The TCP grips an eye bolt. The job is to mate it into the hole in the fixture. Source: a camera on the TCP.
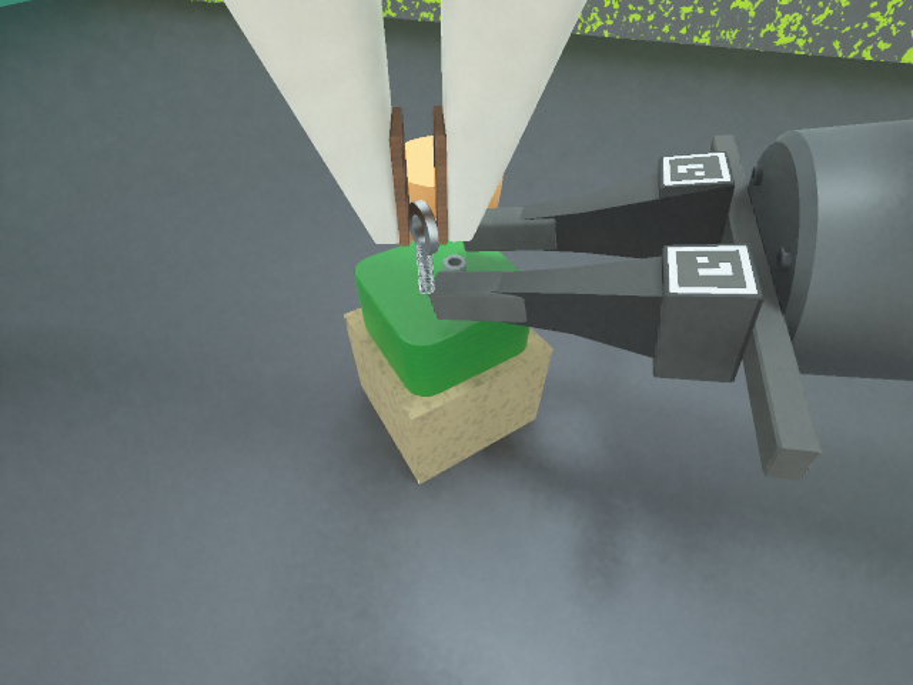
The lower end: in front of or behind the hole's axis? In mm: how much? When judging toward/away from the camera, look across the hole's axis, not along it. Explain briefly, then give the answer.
Lower end at (426, 289), hole at (454, 261)
Gap along the axis ≈ 12.7 mm
Pushed straight in, it lands at (428, 324)
Its miss has a component of 62.4 px toward the viewer
Scale that way ≈ 2.16 px/mm
Offset = 62.4 / 2.16 = 28.9 mm
Answer: In front, 28.9 mm
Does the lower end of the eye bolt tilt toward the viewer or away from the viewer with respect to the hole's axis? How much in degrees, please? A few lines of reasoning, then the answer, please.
Lower end at (426, 289)
20 mm back along its center line: (423, 222)
If it were straight, that would be at (423, 222)
The difference has a component of 0.1 px toward the viewer
At about 2.43 px/mm, that's 0.1 / 2.43 = 0.0 mm
Its top leans asin(0.0 / 20) = 0° that way
Answer: 0°
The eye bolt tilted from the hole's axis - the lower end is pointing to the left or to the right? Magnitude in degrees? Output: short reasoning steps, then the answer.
Lower end at (426, 289)
20 mm back along its center line: (423, 222)
If it were straight, that would be at (423, 222)
The difference has a component of 0.0 px to the right
At about 4.4 px/mm, that's 0.0 / 4.4 = 0.0 mm
Its top leans asin(0.0 / 20) = 0° that way
Answer: 0°
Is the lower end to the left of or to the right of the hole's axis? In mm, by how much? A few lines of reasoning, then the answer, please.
Lower end at (426, 289), hole at (454, 261)
Gap along the axis ≈ 12.7 mm
Pushed straight in, it lands at (428, 324)
Its miss has a component of 27.1 px to the left
Scale that way ≈ 3.29 px/mm
Offset = 27.1 / 3.29 = 8.2 mm
Answer: Left, 8.2 mm
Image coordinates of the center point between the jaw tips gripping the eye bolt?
(423, 226)
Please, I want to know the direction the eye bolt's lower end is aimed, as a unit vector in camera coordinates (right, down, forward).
[-0.01, 0.68, 0.74]
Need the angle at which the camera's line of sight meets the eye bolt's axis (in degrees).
49°
